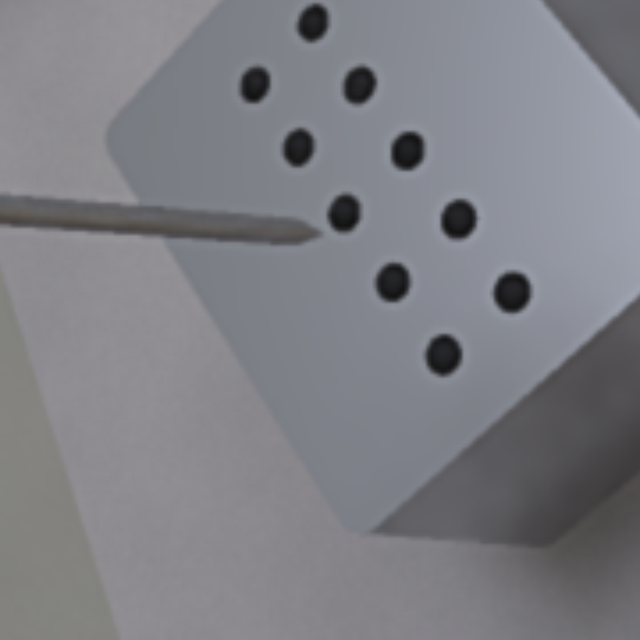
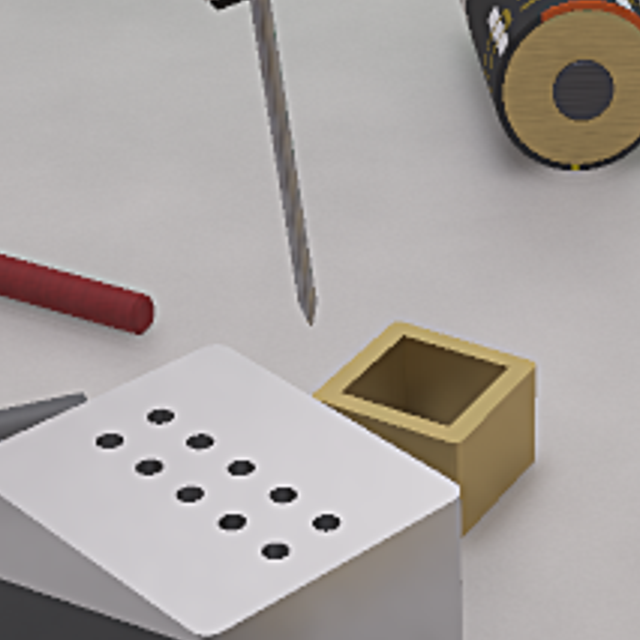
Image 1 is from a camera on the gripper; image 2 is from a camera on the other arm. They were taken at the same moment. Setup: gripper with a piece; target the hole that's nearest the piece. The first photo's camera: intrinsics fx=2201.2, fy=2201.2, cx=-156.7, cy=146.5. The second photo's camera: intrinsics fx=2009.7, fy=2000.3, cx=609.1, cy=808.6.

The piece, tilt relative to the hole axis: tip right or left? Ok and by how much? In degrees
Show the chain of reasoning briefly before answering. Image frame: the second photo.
Tip at [311, 325]
30 mm back along its center line: [274, 88]
If it were straight, that would be at [292, 76]
The difference has a component of 19.1 px left
At about 9.63 px/mm, that's 19.1 / 9.63 = 2.0 mm
Its back end leans asin(2.0 / 30) = 4° that way, so its tip points right
Answer: Right, 4°
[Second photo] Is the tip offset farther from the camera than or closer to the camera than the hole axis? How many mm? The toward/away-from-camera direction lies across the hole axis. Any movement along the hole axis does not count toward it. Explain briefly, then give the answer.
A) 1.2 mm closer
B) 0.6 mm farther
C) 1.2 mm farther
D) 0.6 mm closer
The second photo: tip at [311, 325], hole at [326, 522]
The first photo: tip at [321, 233], hole at [512, 292]
Let g be the gap along the axis, d the offset away from the second photo's camera, and s the offset to the right in the second photo
s ≈ 0.0 mm
In the second photo it looks 22.7 mm out along the axis: 0.81 g + 0.59 d = 22.7
In the first photo it looks -1.2 mm across the axis (down is positive): -0.97 d - 0.23 s = -1.2
Solving: g = 27.1 mm, d = 1.2 mm
Answer: C
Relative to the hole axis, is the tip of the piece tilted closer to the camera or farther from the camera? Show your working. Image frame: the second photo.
If it were straight, the piece would be seen about 59° from end-on
It's seen about 54° from end-on
Its back end leans 59 - 54 = 5° closer to the camera, so its tip points farther from the camera
Answer: Farther
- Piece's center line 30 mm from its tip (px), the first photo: [35, 212]
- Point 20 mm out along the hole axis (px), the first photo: [376, 262]
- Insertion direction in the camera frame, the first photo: [0.73, 0.16, 0.67]
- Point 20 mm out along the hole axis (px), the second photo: [316, 385]
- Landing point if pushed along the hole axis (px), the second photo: [326, 516]
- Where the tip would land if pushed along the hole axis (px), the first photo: [512, 277]
